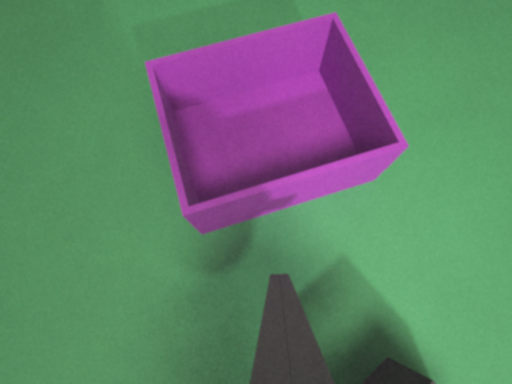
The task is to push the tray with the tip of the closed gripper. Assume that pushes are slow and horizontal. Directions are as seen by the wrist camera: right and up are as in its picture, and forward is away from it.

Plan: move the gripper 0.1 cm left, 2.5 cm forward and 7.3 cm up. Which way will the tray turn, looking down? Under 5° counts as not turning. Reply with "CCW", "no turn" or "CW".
no turn

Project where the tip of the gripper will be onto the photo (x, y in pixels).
(274, 144)

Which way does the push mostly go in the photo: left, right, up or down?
up

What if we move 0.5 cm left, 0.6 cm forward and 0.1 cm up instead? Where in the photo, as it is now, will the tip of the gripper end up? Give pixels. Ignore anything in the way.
(269, 271)

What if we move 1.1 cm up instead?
(279, 254)

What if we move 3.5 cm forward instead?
(274, 260)

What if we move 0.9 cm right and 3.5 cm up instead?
(296, 210)
